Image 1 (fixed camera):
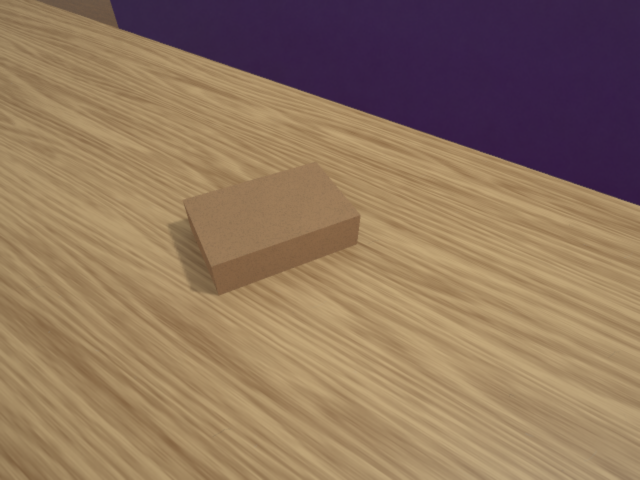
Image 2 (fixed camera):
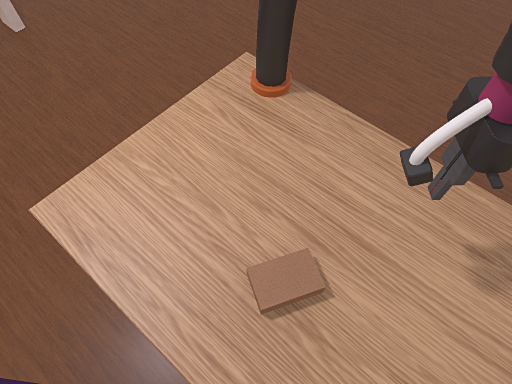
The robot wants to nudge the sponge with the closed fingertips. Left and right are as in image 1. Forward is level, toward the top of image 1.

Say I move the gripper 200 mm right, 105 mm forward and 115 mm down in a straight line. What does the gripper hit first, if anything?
The sponge
